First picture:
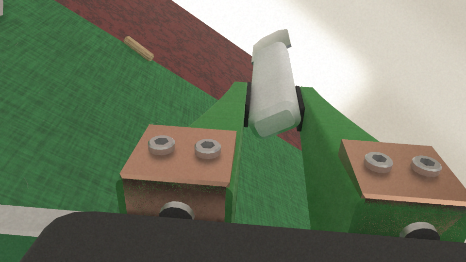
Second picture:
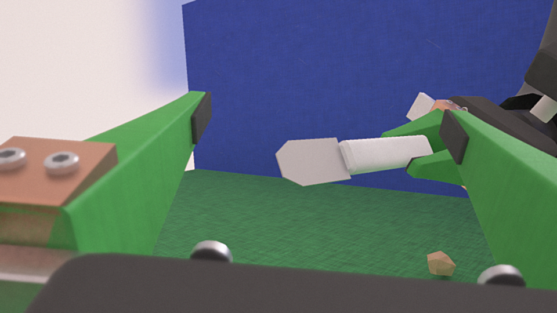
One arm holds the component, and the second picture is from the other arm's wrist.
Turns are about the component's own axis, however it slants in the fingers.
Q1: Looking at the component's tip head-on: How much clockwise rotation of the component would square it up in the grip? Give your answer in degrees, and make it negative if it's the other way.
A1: -30.4
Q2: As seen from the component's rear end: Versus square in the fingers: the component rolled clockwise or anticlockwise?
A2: anticlockwise
